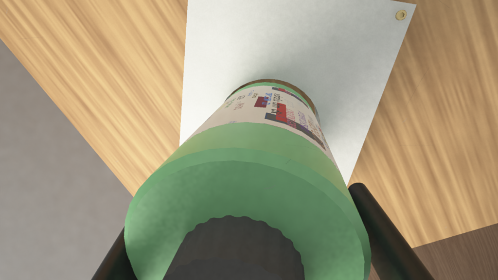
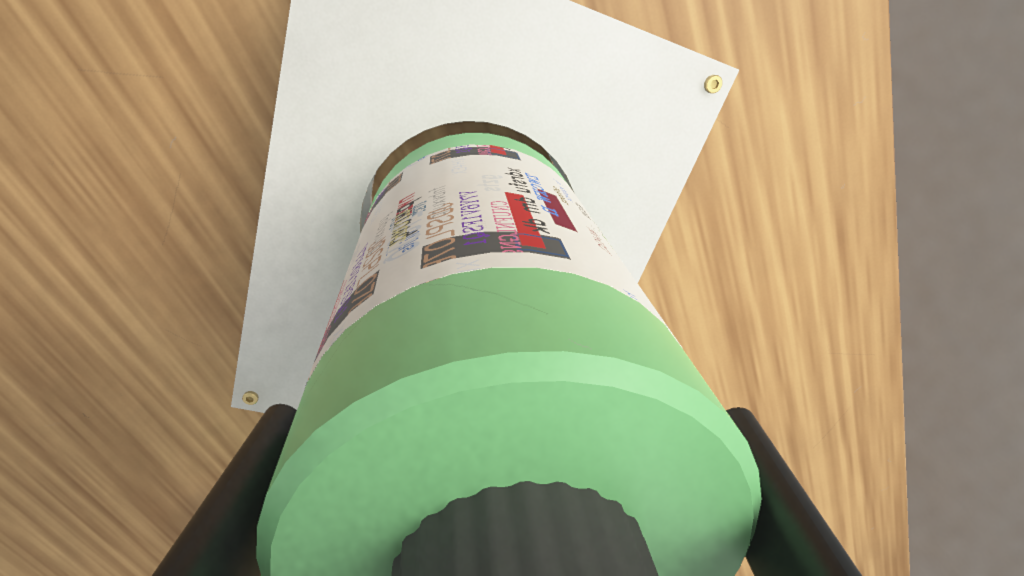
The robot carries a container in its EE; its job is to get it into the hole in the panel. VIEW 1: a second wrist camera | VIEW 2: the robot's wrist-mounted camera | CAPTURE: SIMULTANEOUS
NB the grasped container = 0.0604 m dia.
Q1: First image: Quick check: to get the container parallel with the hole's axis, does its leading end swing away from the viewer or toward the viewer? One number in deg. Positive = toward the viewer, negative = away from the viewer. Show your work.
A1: If it were straight, the container would be seen about 21° from end-on
It's seen about 19° from end-on
Its tail end leans 21 - 19 = 2° toward the viewer, so its leading end points away from the viewer
Answer: 2
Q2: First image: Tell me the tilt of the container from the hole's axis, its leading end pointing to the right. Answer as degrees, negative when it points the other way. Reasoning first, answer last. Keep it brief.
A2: Leading end at [265, 132]
50 mm back along its center line: [258, 168]
If it were straight, that would be at [258, 173]
The difference has a component of 0.8 px to the left
At about 2.33 px/mm, that's 0.8 / 2.33 = 0.3 mm
Its tail end leans asin(0.3 / 50) = 0° that way
Answer: 0
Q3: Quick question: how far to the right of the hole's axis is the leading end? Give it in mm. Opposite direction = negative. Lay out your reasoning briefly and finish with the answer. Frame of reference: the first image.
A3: Leading end at [265, 132], hole at [267, 131]
Gap along the axis ≈ 2.4 mm
Pushed straight in, it lands at [265, 130]
Its miss has a component of 1.5 px to the left
Scale that way ≈ 1.62 px/mm
Offset = 1.5 / 1.62 = 0.9 mm
Answer: -0.9
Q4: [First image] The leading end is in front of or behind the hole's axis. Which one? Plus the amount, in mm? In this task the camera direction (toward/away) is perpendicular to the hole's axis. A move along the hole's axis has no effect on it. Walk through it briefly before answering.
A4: The first image: leading end at [265, 132], hole at [267, 131]
The second image: leading end at [475, 238], hole at [472, 234]
Let g be the gap along the axis, d the offset away from the first image's camera, and s the offset to the right in the first image
s ≈ -0.9 mm
In the first image it looks 0.7 mm out along the axis: 0.35 g + 0.94 d + 0.01 s = 0.7
In the second image it looks 1.3 mm out along the axis: 0.34 g - 0.87 d - 0.36 s = 1.3
Solving: g = 2.5 mm, d = -0.2 mm
Answer: in front, 0.2 mm
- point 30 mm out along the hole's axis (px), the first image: [264, 151]
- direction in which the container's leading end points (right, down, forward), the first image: [0.13, -0.36, 0.92]
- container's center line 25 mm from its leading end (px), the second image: [480, 277]
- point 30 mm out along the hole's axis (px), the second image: [478, 276]
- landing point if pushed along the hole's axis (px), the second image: [474, 235]
